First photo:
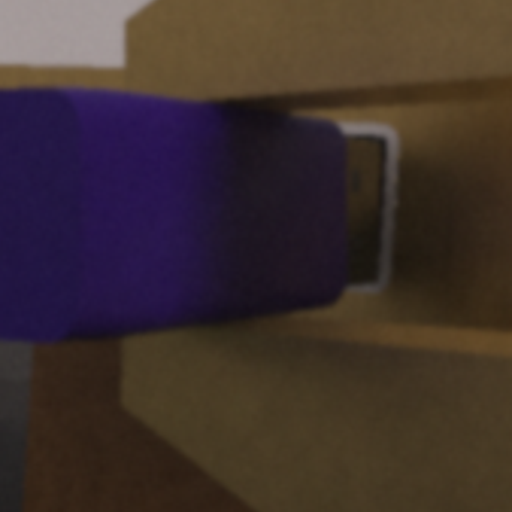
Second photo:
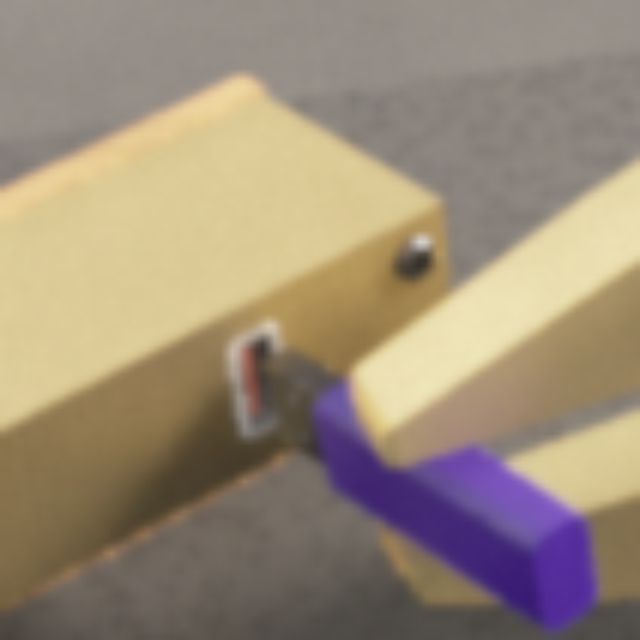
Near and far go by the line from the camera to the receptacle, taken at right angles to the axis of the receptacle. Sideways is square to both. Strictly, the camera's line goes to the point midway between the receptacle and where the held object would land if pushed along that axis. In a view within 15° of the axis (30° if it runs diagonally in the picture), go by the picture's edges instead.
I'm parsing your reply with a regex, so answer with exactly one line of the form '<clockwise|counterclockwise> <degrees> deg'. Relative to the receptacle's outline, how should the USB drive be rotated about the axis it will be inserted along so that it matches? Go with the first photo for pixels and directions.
clockwise 3.8 deg

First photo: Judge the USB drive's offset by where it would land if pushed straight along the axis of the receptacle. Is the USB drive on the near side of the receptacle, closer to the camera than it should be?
Yes
